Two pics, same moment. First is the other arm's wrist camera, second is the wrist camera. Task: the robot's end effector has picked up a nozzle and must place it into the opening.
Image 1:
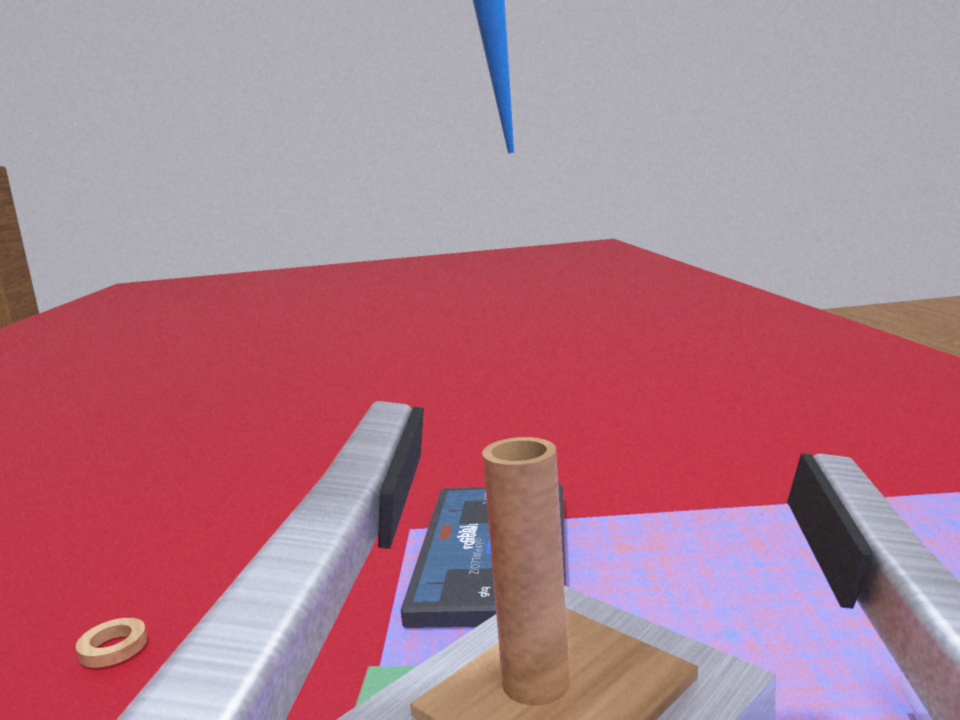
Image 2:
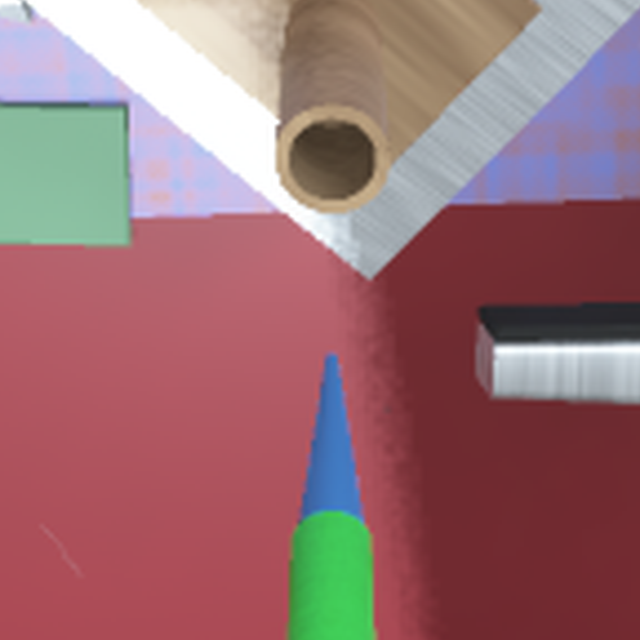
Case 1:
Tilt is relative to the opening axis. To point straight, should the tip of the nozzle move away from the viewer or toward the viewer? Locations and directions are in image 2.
away
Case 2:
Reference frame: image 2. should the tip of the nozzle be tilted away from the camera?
yes
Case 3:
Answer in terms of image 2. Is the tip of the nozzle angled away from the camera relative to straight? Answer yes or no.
no
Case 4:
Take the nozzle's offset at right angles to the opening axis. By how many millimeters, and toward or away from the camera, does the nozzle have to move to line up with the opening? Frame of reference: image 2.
2.7 mm away from the camera.
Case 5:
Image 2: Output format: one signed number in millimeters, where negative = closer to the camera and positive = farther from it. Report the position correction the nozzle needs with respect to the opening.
2.7
